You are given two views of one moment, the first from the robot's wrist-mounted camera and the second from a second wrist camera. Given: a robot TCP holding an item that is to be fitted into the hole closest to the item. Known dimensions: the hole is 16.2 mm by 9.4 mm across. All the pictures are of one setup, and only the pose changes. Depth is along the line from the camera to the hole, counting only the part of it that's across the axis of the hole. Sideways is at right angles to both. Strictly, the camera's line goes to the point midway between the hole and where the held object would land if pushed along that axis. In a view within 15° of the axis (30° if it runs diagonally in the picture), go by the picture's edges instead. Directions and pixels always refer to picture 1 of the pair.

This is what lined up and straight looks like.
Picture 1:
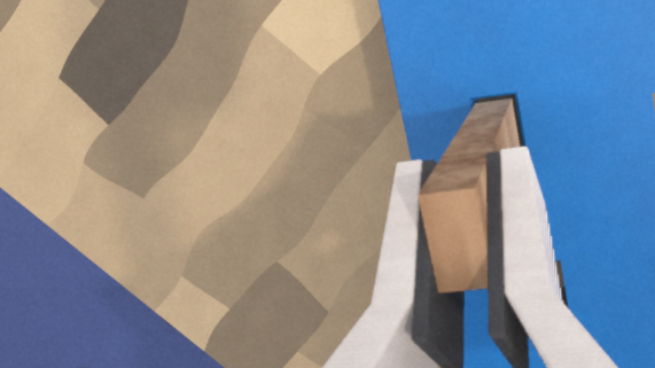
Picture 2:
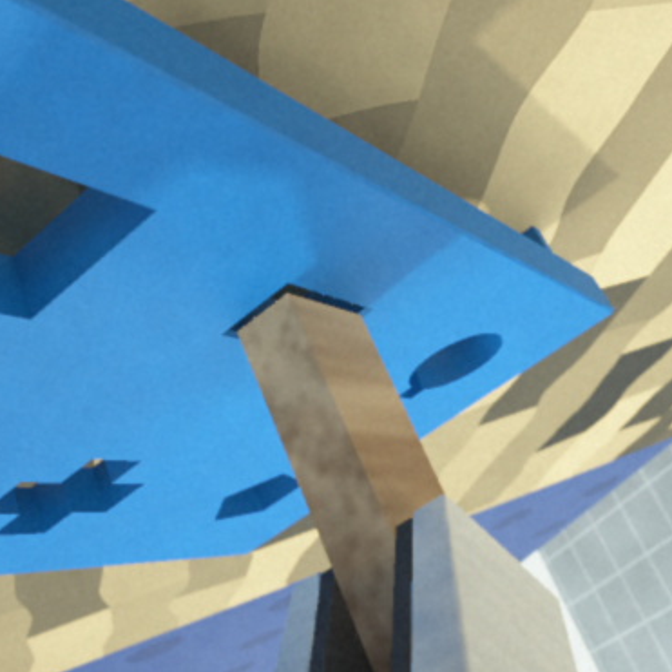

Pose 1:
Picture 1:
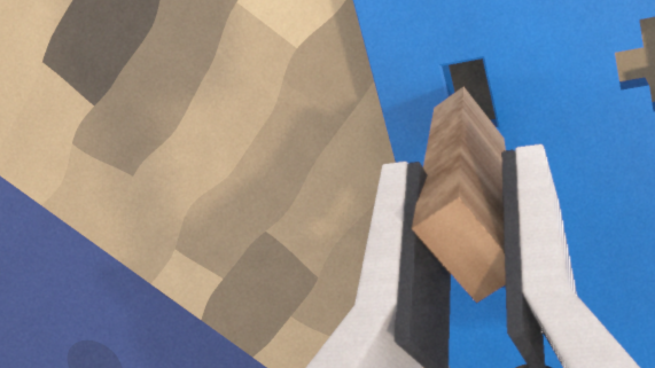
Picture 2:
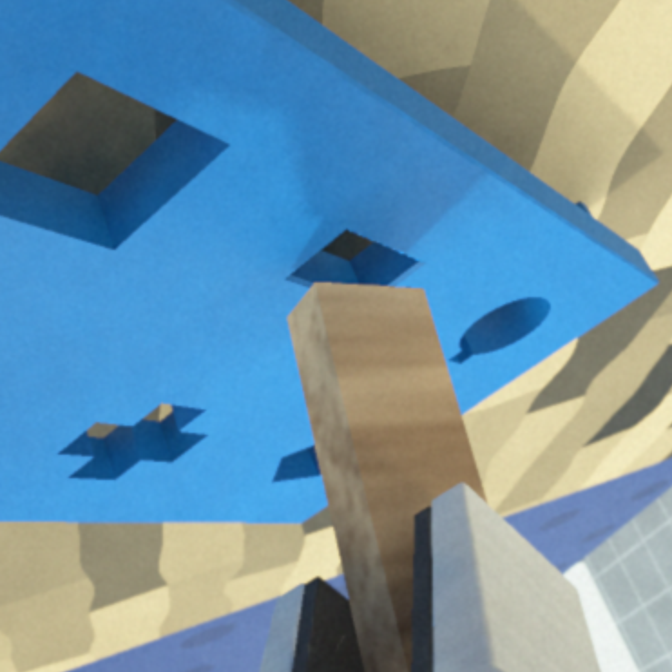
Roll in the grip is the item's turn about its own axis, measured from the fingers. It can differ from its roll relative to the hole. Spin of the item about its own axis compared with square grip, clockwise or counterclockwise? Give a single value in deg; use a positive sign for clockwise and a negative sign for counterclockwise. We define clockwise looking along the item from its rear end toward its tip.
-26
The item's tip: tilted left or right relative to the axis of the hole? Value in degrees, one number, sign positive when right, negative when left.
-8
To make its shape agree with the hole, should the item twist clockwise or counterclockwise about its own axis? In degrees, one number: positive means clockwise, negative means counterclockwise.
24
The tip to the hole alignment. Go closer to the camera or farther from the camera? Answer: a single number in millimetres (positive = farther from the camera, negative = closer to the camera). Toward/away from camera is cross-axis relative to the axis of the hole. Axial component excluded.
-3.3
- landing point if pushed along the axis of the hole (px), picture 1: (473, 114)
